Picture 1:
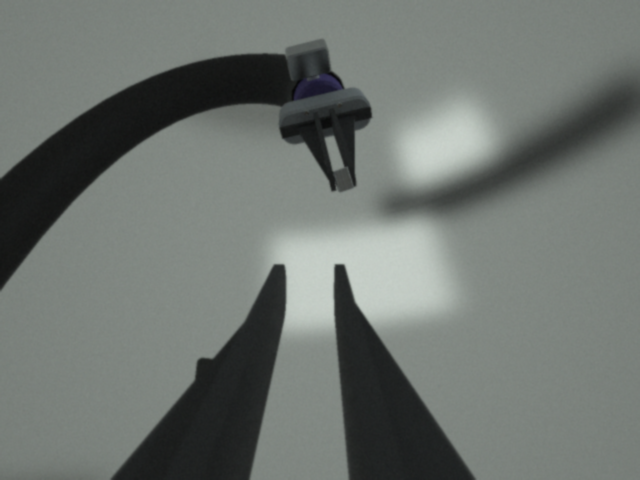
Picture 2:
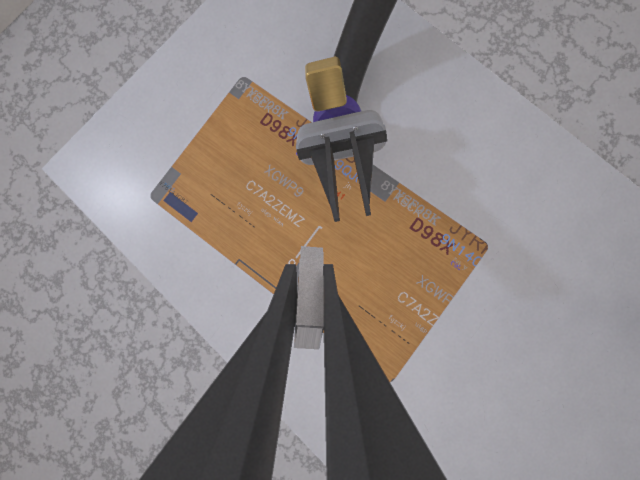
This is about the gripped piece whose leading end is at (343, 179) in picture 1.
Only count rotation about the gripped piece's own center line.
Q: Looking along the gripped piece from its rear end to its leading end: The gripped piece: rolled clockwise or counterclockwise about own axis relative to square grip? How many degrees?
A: clockwise, 6°
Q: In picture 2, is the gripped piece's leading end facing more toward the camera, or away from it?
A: away
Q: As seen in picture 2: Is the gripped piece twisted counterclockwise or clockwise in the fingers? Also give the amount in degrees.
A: clockwise, 6°
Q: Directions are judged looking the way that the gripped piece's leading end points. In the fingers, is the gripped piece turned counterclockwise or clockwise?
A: clockwise
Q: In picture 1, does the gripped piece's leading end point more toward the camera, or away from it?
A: toward
